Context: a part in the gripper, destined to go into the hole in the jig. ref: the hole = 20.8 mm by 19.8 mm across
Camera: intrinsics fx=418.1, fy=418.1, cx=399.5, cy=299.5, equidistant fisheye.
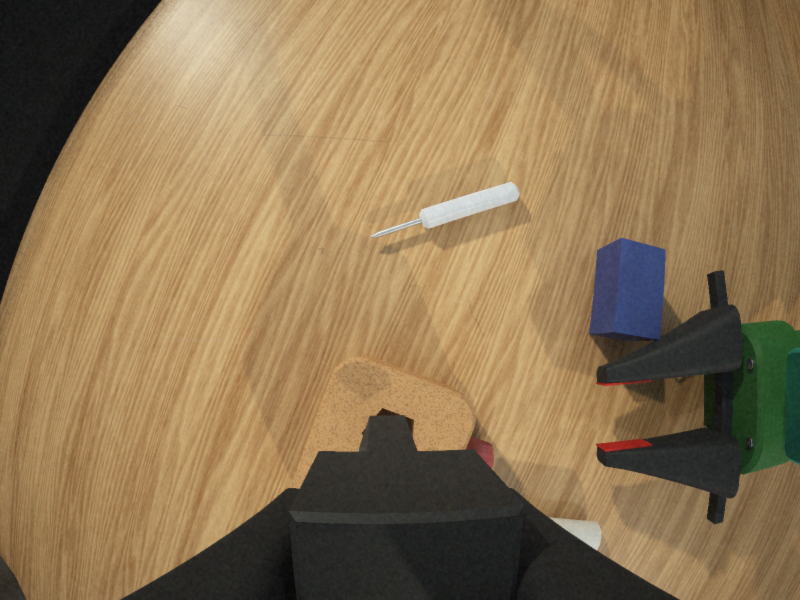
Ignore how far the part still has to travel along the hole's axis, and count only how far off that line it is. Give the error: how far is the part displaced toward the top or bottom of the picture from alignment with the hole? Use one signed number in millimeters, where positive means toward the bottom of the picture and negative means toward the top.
-1.1 mm

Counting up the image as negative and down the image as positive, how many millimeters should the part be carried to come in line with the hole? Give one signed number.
+1.1 mm

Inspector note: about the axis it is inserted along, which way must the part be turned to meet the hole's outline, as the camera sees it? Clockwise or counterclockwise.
clockwise

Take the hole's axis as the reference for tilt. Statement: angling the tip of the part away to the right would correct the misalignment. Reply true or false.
true

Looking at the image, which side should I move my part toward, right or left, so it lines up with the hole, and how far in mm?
Right, 0.7 mm
